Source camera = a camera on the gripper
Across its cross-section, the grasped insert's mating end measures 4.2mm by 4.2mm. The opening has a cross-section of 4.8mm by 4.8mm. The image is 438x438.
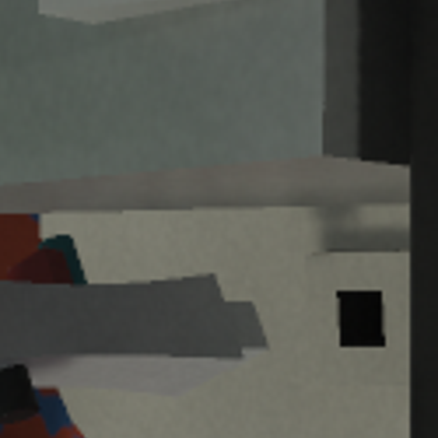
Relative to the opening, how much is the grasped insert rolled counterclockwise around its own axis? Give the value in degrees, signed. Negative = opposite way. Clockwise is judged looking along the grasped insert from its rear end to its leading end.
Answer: +24
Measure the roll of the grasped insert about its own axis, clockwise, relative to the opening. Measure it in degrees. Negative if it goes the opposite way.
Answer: -24
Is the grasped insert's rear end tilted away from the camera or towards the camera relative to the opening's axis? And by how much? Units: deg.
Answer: Towards, 1°
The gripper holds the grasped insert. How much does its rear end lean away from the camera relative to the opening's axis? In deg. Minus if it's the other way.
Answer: -1
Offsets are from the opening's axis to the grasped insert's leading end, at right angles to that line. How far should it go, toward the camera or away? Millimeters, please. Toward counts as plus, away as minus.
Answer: +5.0 mm
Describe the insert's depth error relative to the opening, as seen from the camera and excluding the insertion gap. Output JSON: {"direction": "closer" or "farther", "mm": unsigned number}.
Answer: {"direction": "farther", "mm": 5.0}
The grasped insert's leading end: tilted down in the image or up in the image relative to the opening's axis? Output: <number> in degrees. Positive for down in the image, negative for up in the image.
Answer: +6
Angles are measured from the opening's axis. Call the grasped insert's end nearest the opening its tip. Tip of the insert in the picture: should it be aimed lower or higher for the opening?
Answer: higher
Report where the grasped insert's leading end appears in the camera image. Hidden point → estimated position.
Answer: (244, 335)
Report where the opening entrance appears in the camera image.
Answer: (360, 319)
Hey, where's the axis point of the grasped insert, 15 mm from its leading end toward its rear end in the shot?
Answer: (115, 335)
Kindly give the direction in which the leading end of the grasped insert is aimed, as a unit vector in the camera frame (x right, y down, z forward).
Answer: [0.52, 0.02, 0.85]
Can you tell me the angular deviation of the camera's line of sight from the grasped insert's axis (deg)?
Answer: 40°
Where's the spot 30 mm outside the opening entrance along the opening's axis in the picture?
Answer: (109, 358)
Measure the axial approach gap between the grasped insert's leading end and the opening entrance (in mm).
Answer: 9.4 mm
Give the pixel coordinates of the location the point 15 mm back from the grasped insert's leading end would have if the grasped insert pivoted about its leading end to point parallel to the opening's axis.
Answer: (115, 355)
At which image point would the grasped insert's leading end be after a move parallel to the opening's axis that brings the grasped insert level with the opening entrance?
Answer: (315, 324)
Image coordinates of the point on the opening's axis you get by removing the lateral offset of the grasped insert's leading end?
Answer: (291, 330)
